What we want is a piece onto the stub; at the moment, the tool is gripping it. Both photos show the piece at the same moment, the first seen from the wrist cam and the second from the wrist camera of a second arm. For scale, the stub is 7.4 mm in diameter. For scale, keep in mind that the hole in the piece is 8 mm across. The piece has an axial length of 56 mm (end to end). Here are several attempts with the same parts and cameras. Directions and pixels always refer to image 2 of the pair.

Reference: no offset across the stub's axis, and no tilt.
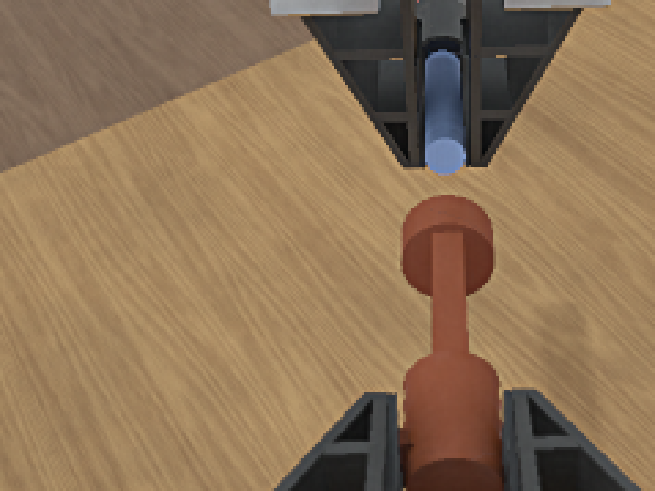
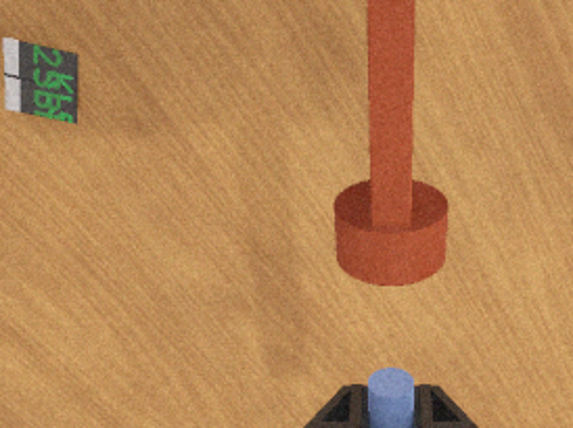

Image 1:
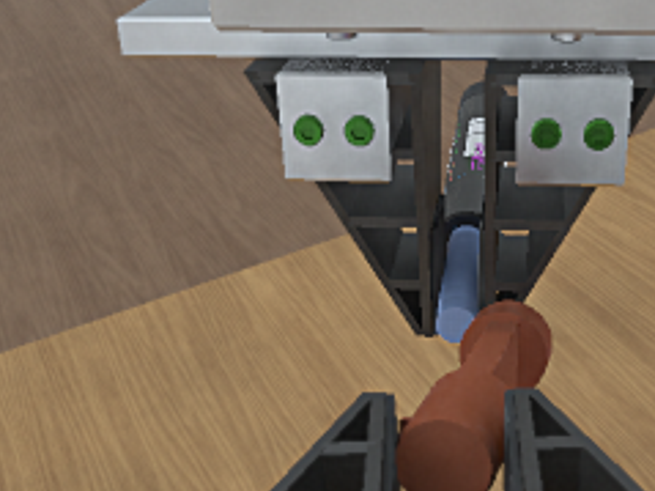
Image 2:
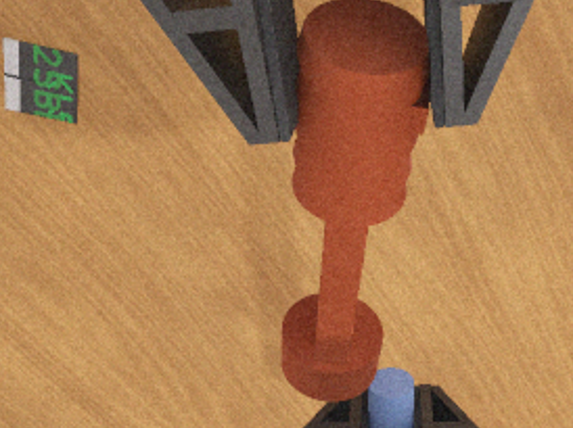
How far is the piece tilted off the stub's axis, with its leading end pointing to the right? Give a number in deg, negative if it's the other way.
-7
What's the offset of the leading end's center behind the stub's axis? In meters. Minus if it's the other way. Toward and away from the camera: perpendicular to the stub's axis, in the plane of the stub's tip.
+0.0018
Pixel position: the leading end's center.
(329, 362)

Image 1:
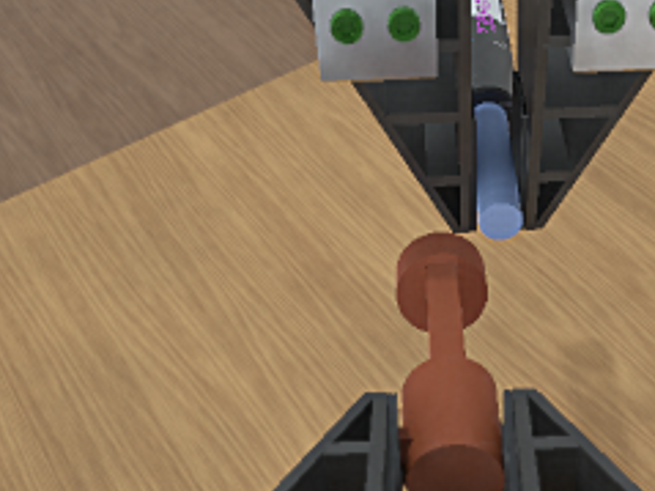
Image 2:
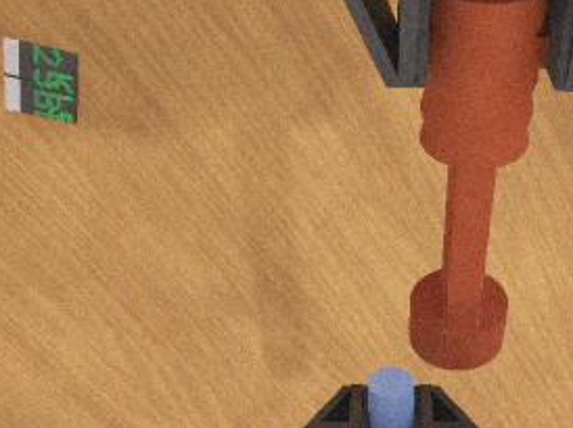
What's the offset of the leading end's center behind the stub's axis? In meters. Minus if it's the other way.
+0.0073
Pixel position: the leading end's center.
(455, 336)

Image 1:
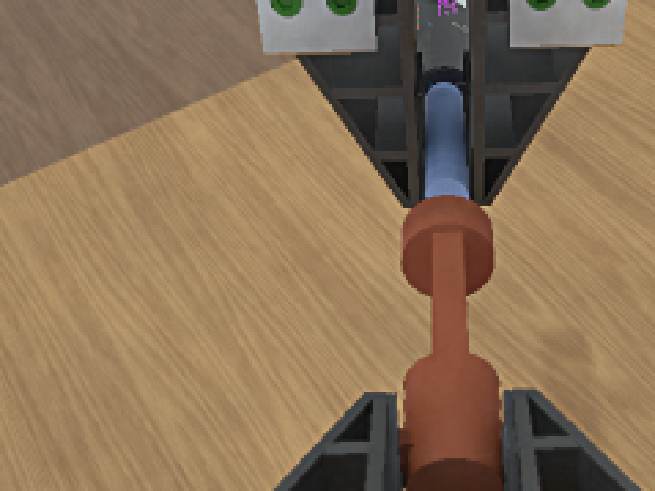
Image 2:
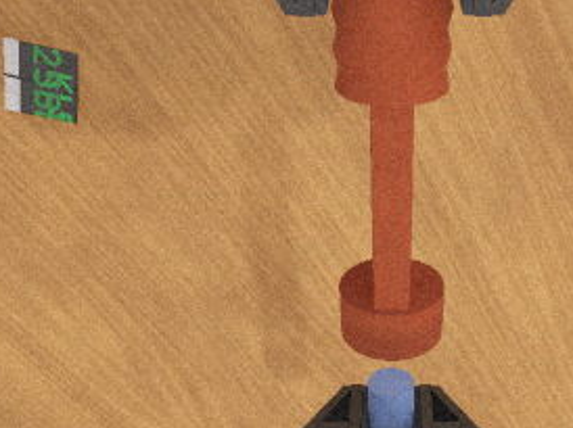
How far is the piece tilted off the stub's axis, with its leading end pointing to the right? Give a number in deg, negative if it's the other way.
0
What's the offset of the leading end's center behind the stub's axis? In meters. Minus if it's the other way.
0.0000
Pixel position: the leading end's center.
(391, 330)
